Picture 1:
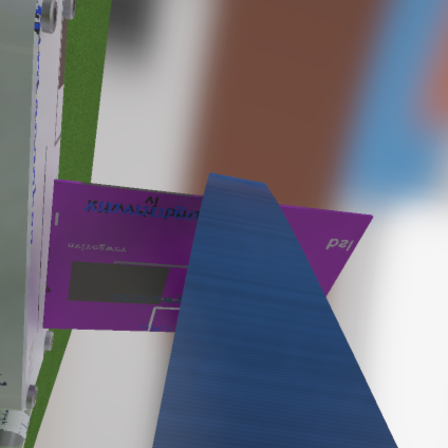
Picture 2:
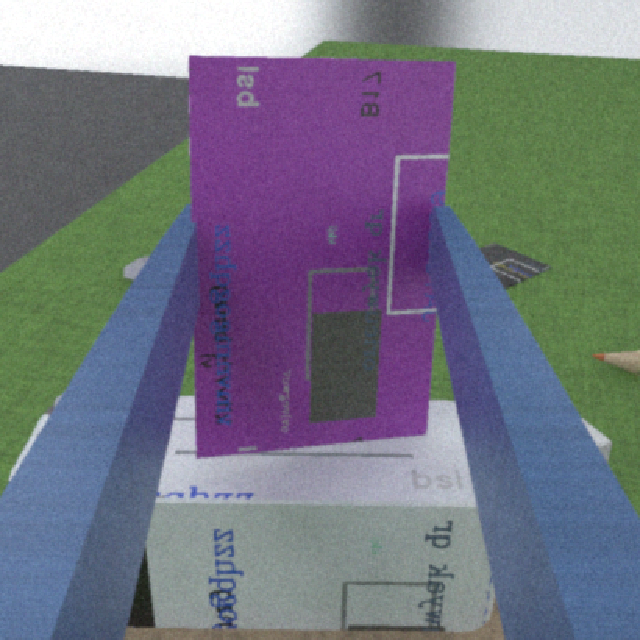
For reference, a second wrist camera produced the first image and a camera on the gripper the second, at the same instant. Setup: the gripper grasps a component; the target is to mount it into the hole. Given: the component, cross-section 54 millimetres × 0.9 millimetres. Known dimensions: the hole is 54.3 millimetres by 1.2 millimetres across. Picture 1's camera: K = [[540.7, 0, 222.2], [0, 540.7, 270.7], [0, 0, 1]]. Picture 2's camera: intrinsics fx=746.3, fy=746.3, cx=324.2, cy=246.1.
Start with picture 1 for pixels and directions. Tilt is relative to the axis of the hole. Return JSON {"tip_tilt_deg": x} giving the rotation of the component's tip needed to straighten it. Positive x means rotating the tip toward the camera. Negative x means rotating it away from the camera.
{"tip_tilt_deg": -8}
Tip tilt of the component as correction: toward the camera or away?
As correction, the tip should be tilted 8° away from the camera.
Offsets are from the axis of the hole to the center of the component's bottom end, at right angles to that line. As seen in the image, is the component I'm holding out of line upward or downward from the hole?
downward
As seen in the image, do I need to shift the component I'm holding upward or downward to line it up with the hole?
upward
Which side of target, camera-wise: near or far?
Far.
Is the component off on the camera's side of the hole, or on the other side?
the other side
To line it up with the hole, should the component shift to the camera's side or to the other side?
the camera's side
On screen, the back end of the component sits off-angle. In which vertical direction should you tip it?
Down
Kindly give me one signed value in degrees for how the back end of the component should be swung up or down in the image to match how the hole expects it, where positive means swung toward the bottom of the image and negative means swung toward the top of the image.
+4°
